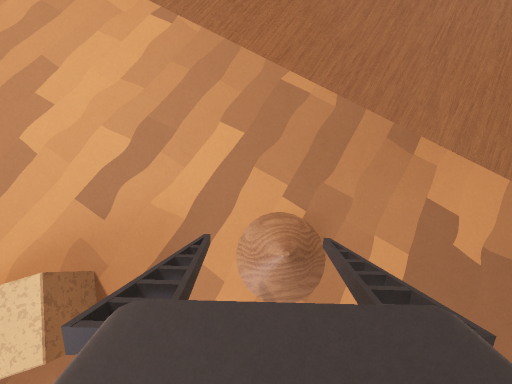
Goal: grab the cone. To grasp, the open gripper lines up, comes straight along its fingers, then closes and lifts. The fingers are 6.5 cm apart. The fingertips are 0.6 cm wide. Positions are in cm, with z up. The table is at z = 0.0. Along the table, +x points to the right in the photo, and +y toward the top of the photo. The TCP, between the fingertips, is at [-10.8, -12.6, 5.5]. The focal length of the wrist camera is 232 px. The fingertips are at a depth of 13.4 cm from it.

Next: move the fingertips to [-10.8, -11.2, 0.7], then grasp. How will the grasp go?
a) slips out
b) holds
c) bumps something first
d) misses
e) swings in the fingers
c

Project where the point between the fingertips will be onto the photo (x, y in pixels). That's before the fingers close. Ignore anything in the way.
[262, 229]

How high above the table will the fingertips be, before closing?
0.7 cm
